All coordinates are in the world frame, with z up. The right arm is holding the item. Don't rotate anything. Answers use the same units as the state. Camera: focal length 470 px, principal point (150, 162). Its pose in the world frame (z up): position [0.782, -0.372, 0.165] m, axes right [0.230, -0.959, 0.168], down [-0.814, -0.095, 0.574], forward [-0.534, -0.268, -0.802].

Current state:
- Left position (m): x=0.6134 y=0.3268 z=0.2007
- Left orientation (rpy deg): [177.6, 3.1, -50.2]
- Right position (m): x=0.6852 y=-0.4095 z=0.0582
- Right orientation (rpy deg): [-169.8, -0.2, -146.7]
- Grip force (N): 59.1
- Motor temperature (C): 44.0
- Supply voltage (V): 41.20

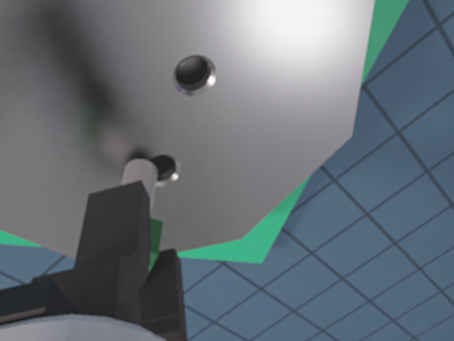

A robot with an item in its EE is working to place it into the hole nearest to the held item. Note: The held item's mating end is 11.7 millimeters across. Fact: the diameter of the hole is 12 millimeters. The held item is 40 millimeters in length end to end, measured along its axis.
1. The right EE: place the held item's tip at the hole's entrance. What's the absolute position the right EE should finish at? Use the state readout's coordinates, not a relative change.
x=0.6842 y=-0.4178 z=0.0551
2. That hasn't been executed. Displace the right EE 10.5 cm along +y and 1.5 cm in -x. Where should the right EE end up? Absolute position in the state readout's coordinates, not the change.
x=0.6702 y=-0.3045 z=0.0582
